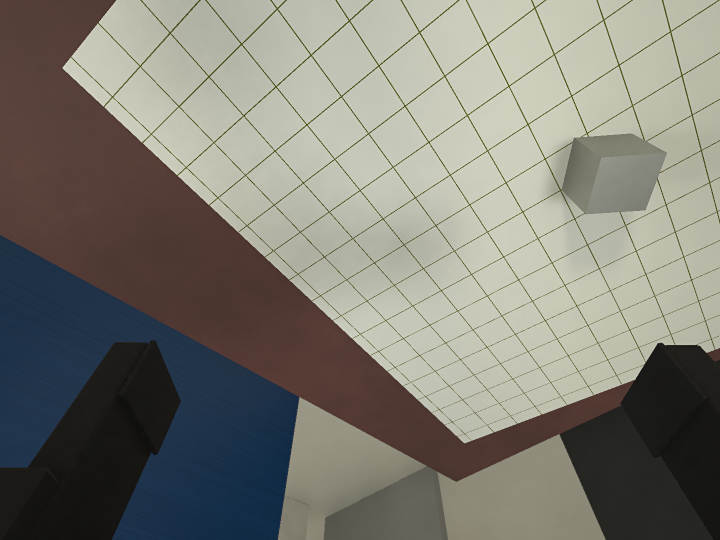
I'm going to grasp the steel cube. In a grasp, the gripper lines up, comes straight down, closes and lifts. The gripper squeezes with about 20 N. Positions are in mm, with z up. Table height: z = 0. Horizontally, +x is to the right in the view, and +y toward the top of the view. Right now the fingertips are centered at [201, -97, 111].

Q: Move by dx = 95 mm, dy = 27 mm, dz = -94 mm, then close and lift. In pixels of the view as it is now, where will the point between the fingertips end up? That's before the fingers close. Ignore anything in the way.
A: [632, 134]

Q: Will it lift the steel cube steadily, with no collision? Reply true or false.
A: true

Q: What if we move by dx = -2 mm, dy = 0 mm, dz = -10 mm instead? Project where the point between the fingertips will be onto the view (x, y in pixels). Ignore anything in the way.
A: [392, 341]

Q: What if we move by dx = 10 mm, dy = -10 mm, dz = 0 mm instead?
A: [442, 399]
